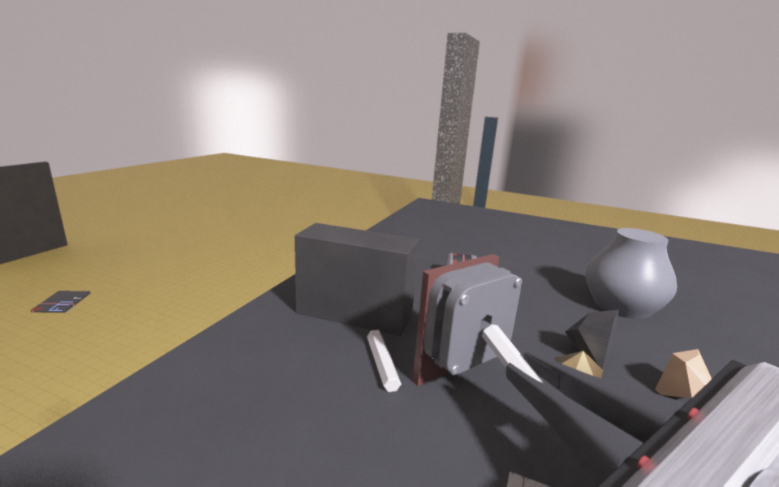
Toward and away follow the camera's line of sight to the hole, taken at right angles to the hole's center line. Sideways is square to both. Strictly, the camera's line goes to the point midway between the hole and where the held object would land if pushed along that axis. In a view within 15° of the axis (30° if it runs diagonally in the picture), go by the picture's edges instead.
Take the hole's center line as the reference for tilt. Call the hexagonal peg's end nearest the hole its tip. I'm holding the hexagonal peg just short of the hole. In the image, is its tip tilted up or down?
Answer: Up
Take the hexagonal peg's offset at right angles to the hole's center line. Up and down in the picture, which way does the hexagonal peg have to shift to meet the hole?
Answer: Up
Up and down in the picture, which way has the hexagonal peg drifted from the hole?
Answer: Down
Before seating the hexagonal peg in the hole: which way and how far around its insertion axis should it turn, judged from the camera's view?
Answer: clockwise 12°
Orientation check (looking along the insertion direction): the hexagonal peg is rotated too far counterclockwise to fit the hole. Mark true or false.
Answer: True
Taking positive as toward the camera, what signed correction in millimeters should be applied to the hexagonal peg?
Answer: +2.0 mm
